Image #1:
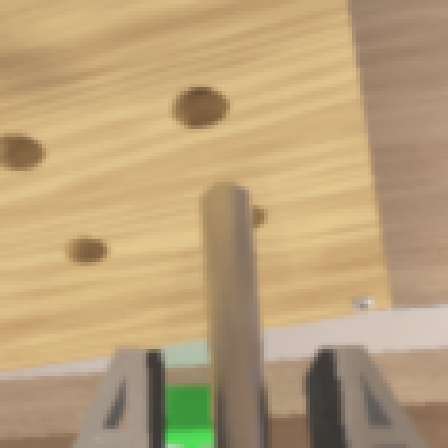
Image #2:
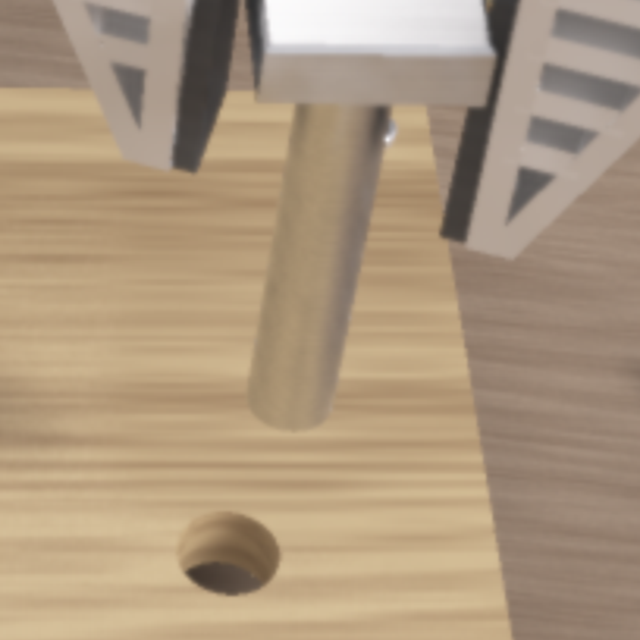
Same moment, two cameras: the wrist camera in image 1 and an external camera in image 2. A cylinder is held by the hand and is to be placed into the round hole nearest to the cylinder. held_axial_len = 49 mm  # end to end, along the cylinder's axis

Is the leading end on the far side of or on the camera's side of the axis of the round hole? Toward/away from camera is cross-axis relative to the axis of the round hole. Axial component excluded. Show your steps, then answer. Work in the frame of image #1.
Image #1: leading end at (224, 195), round hole at (199, 108)
Image #2: leading end at (289, 402), round hole at (228, 553)
Let g be the gap along the axis, d the offset away from image #1's camera, and s the offset to the right in image #1
s ≈ 2.8 mm
In image #1 it looks 11.9 mm out along the axis: 0.75 g + 0.67 d - 0.01 s = 11.9
In image #2 it looks 12.9 mm out along the axis: 0.61 g - 0.79 d + 0.01 s = 12.9
Solving: g = 18.0 mm, d = -2.4 mm
So: Camera's side
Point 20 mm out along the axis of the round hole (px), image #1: (206, 218)
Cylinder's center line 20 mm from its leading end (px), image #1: (233, 320)
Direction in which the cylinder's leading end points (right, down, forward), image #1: [-0.02, -0.92, 0.40]
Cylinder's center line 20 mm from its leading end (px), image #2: (319, 238)
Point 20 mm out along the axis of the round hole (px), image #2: (254, 403)
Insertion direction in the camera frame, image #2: [-0.08, 0.64, 0.76]
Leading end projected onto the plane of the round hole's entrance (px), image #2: (264, 536)
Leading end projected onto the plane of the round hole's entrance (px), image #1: (217, 95)
